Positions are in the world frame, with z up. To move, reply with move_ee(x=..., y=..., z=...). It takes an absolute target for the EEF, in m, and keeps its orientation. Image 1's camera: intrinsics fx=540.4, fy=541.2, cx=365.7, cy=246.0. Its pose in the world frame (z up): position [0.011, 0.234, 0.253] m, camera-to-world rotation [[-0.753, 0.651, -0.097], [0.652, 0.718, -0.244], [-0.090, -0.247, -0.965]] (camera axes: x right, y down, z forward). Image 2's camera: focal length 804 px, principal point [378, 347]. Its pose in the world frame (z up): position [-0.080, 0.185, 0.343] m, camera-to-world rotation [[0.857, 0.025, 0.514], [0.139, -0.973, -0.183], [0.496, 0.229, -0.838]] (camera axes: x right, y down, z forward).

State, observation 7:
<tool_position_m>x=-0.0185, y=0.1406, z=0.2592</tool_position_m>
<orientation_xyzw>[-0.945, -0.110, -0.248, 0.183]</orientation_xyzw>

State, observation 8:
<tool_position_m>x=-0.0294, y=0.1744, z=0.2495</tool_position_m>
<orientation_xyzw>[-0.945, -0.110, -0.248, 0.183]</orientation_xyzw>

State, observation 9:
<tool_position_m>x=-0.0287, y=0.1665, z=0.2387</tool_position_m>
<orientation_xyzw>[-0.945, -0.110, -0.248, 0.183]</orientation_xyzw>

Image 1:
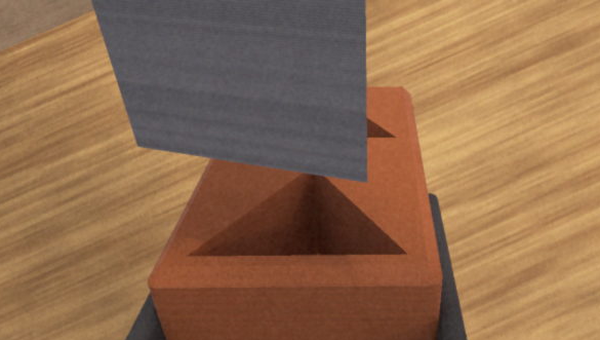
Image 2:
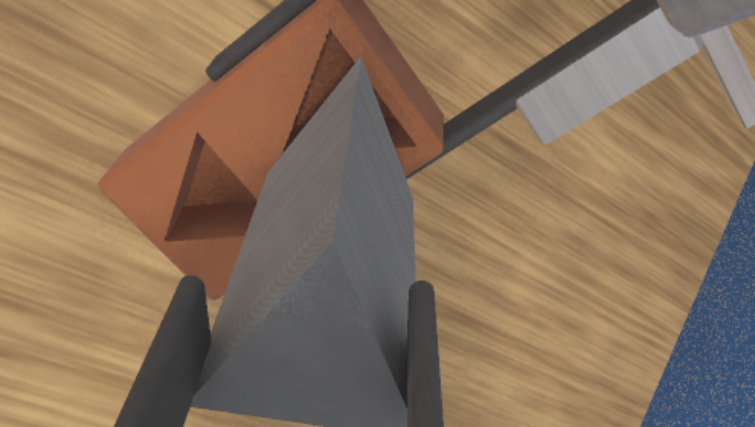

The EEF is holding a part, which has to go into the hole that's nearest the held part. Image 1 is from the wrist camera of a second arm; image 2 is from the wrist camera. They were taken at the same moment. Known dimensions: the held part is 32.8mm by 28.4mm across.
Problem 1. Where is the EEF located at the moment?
x=-0.0287, y=0.1665, z=0.2387
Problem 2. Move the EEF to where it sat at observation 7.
move_ee(x=-0.0185, y=0.1406, z=0.2592)
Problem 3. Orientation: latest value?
[-0.945, -0.110, -0.248, 0.183]
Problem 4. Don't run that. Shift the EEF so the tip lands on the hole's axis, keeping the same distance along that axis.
move_ee(x=-0.0313, y=0.1668, z=0.2373)
